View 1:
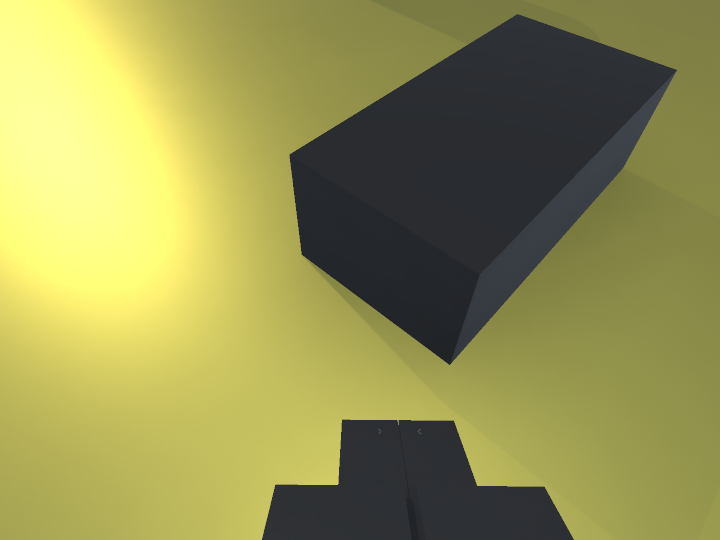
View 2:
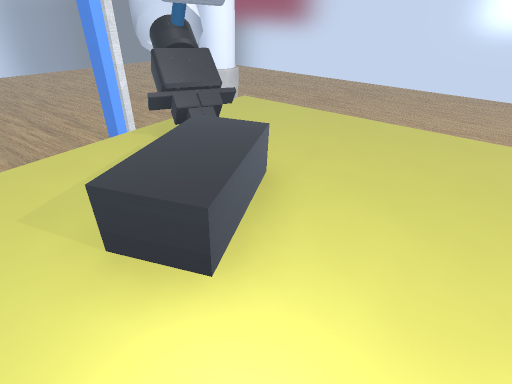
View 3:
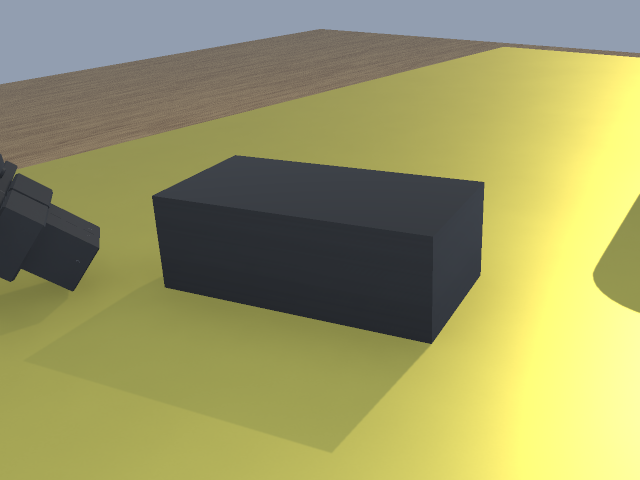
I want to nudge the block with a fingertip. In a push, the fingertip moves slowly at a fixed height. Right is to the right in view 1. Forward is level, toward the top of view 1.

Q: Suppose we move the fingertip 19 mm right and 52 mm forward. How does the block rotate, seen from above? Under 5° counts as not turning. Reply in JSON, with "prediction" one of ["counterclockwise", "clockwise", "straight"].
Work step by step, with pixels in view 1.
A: The push goes from (396, 463) to (450, 287).
In view 1, it goes mostly up.
The center of mass is at (488, 162). Projected to the push's height, it's at (482, 185).
The push's line passes through the center of mass.
Pushing up, through the center of mass, slides it with almost no turn.
Answer: {"prediction": "straight"}

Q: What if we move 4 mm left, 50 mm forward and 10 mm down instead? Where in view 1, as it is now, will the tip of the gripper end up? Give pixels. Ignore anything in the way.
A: (375, 310)

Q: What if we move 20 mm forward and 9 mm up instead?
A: (395, 370)
